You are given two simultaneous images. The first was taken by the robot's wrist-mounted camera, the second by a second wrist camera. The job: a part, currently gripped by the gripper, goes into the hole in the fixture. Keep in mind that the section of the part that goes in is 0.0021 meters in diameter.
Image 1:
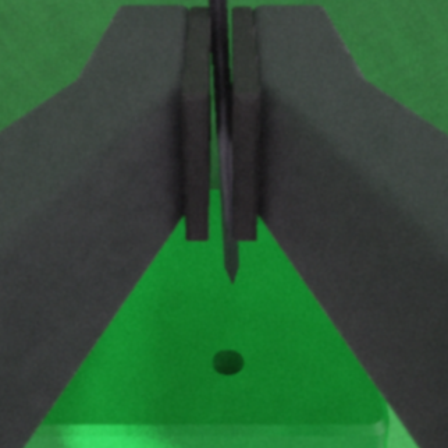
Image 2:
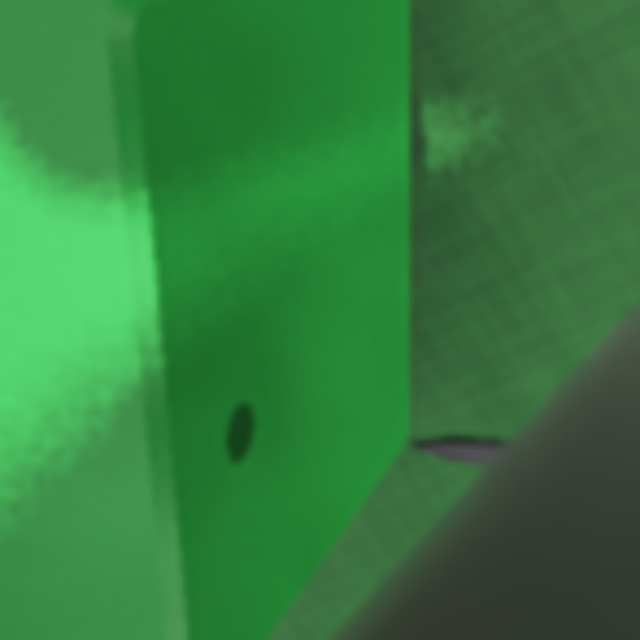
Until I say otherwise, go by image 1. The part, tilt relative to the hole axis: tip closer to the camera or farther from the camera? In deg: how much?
farther, 2 degrees
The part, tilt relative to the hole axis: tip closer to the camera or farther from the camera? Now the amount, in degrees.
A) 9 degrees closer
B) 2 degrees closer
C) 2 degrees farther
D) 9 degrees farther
C
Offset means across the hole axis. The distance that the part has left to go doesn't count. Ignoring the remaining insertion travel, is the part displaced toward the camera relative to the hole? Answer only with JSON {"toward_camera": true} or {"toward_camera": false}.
{"toward_camera": false}
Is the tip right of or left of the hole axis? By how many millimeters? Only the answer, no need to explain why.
right, 0.6 mm
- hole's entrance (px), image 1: x=227, y=362
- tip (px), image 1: x=232, y=283
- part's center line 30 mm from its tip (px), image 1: x=222, y=87
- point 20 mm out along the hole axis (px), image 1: x=228, y=242
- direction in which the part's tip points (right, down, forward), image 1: [0.05, 0.89, 0.46]
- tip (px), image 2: x=411, y=443
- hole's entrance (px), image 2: x=240, y=432
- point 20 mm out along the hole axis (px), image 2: x=523, y=467
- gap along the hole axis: 11.2 mm
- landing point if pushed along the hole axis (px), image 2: x=256, y=424
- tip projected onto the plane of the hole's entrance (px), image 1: x=232, y=347
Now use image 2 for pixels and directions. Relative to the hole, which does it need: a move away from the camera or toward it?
toward
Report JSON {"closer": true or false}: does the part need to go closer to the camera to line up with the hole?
{"closer": true}
